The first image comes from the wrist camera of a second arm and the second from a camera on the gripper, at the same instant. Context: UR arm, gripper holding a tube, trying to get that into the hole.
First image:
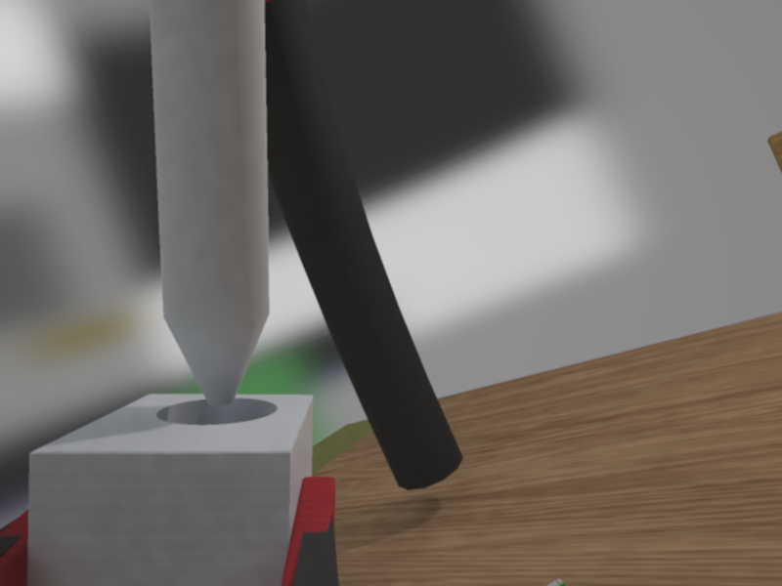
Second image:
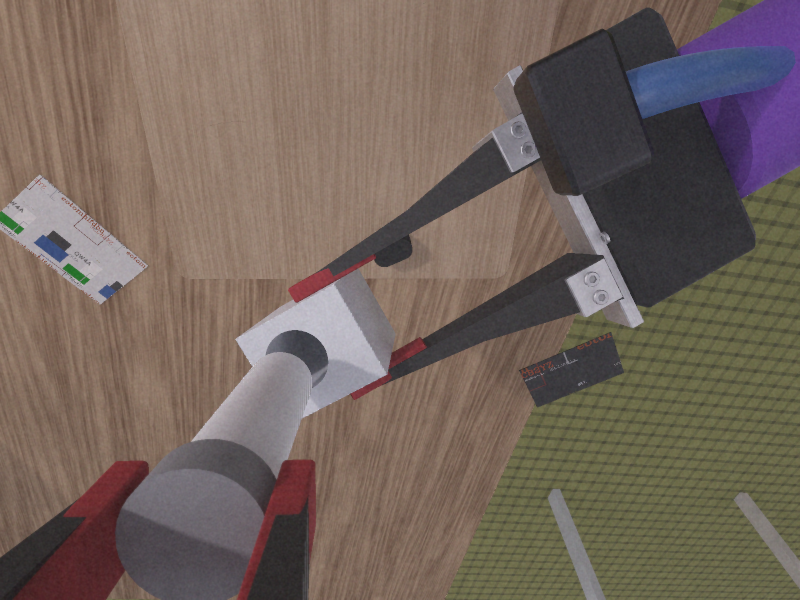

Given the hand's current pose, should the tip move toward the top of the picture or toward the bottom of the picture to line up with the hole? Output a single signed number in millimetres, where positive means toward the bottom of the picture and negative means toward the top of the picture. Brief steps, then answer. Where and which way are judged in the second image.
Tip at (289, 366), hole at (296, 360)
Gap along the axis ≈ 1.1 mm
Pushed straight in, it lands at (290, 365)
Its miss has a component of 5.0 px toward the bottom of the picture
Scale that way ≈ 2.56 px/mm
Offset = 5.0 / 2.56 = 2.0 mm
So: -2.0

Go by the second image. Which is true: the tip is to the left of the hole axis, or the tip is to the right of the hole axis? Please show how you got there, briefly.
Tip at (289, 366), hole at (296, 360)
Gap along the axis ≈ 1.1 mm
Pushed straight in, it lands at (290, 365)
Its miss has a component of 6.5 px to the left
Scale that way ≈ 2.64 px/mm
Offset = 6.5 / 2.64 = 2.5 mm
So: Left

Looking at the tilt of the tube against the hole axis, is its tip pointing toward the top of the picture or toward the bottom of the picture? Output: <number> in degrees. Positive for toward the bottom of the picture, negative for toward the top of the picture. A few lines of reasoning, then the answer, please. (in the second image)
Tip at (289, 366)
50 mm back along its center line: (260, 418)
If it were straight, that would be at (242, 424)
The difference has a component of 6.6 px toward the top of the picture
At about 3.41 px/mm, that's 6.6 / 3.41 = 1.9 mm
Its back end leans asin(1.9 / 50) = 2° that way, so its tip points toward the bottom of the picture
So: +2

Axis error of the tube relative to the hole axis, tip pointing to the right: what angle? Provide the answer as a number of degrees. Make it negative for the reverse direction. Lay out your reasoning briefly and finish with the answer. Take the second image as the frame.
Tip at (289, 366)
50 mm back along its center line: (260, 418)
If it were straight, that would be at (242, 424)
The difference has a component of 18.6 px to the right
At about 3.59 px/mm, that's 18.6 / 3.59 = 5.2 mm
Its back end leans asin(5.2 / 50) = 6° that way, so its tip points to the left
So: -6
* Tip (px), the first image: (220, 401)
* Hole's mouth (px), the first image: (219, 409)
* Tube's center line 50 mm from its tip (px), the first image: (213, 164)
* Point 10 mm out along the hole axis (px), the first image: (220, 362)
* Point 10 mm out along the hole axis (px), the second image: (289, 369)
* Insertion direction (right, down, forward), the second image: [0.05, -0.20, 0.98]
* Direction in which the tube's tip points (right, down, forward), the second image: [-0.05, -0.16, 0.99]
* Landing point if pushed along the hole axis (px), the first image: (220, 406)
